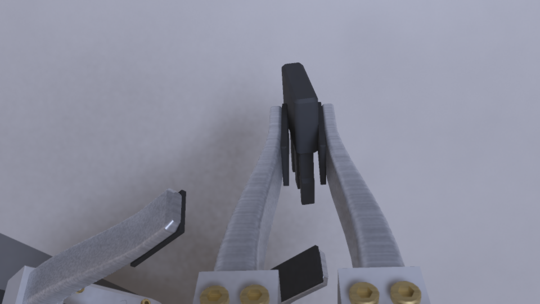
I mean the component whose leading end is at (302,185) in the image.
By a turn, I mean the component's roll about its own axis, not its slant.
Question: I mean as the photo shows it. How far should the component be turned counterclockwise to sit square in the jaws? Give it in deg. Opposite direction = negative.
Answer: -9.0
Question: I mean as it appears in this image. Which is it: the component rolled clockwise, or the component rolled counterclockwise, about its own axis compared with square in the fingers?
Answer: Counterclockwise
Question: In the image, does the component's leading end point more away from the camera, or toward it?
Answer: Away
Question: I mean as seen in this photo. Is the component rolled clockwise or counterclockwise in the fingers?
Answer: Counterclockwise
